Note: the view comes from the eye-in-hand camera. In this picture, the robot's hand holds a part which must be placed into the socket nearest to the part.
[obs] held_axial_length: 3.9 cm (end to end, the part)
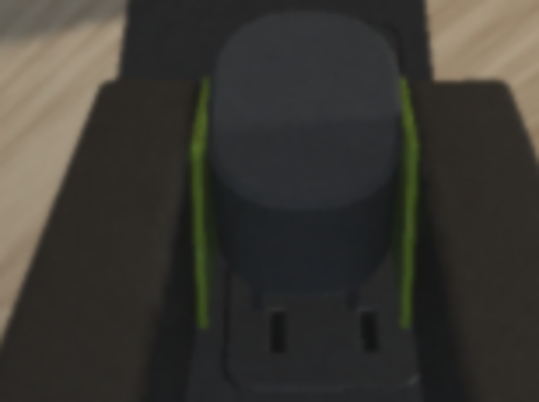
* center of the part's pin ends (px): (304, 259)
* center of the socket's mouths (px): (322, 299)
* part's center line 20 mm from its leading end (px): (304, 185)
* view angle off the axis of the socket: 32.8°
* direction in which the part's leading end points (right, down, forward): [0.00, 0.68, 0.74]
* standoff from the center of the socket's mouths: 7 mm
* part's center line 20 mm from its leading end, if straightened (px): (304, 170)
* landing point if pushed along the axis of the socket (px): (304, 286)
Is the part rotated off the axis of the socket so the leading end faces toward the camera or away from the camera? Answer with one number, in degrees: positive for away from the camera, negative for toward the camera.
6.6
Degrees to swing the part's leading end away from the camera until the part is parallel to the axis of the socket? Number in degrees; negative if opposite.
-6.6
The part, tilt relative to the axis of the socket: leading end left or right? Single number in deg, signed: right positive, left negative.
0.0
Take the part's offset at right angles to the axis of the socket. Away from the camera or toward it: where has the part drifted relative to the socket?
Away from it
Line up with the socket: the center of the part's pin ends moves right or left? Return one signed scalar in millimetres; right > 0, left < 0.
3
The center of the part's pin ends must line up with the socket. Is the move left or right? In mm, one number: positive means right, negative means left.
3
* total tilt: 6.6°
